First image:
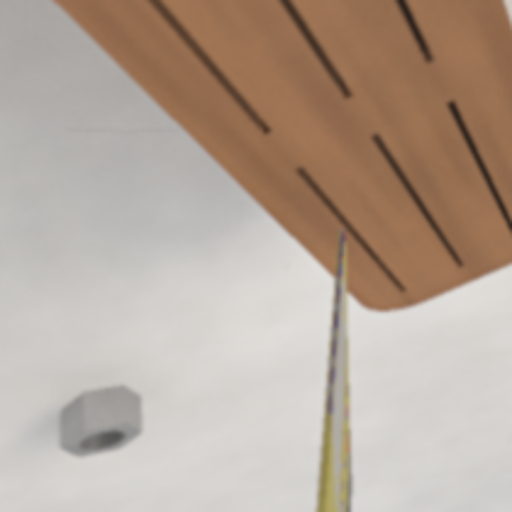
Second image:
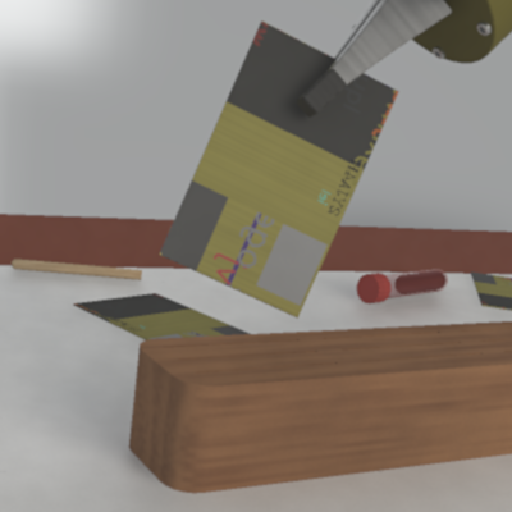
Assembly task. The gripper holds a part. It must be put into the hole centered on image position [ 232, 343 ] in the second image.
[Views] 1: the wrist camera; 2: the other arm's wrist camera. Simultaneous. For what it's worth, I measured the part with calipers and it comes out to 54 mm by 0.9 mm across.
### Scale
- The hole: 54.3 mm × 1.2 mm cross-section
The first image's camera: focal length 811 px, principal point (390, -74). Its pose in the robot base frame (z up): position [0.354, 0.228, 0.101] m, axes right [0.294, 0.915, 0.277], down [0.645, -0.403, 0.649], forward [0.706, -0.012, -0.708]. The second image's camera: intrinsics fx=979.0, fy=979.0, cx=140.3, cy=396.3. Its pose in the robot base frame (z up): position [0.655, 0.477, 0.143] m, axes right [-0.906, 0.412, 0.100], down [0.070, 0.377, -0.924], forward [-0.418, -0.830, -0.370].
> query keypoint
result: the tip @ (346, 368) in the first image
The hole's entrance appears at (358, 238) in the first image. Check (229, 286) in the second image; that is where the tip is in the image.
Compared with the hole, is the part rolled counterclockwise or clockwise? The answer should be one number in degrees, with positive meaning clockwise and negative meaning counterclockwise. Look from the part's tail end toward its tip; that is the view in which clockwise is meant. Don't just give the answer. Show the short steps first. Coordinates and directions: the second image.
Across its tip, its midline runs from (162, 256) to (294, 316)
Matched to the hole, that would run from (171, 257) to (282, 314)
So it's rolled about 21° clockwise
=> +21
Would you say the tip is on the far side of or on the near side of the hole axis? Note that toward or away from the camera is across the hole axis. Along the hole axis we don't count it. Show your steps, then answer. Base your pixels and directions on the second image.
The second image: tip at (229, 286), hole at (232, 343)
The first image: tip at (346, 368), hole at (358, 238)
Let g be the gap along the axis, d the offset away from the second image's camera, and s the offset to the right in the second image
s ≈ -4.0 mm
In the second image it looks 19.2 mm out along the axis: 0.95 g + 0.31 d = 19.2
In the first image it looks -7.0 mm across the axis (right is positive): -0.94 d + 0.33 s = -7.0
Solving: g = 18.2 mm, d = 6.0 mm
=> far side
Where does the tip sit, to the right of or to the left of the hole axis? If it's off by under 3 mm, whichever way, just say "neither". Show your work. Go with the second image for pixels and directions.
Tip at (229, 286), hole at (232, 343)
Gap along the axis ≈ 18.3 mm
Pushed straight in, it lands at (222, 336)
Its miss has a component of 11.4 px left
Scale that way ≈ 2.86 px/mm
Offset = 11.4 / 2.86 = 4.0 mm
=> left
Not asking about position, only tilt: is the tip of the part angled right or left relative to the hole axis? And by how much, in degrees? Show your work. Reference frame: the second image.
Tip at (229, 286)
50 mm back along its center line: (288, 153)
If it were straight, that would be at (249, 139)
The difference has a component of 40.9 px right
At about 2.98 px/mm, that's 40.9 / 2.98 = 13.7 mm
Its tail end leans asin(13.7 / 50) = 16° that way, so its tip points left
=> left, 16°
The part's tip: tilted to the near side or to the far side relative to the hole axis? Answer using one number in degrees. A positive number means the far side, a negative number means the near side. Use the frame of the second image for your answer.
-20
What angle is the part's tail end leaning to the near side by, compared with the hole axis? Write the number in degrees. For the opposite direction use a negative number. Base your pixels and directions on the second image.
-20
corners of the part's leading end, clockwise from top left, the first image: (339, 237), (345, 237), (351, 481), (346, 481)
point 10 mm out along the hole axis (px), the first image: (374, 296)
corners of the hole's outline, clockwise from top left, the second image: (165, 346), (294, 339), (296, 340), (166, 347)
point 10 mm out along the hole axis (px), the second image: (236, 315)
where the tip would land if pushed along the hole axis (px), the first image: (320, 256)
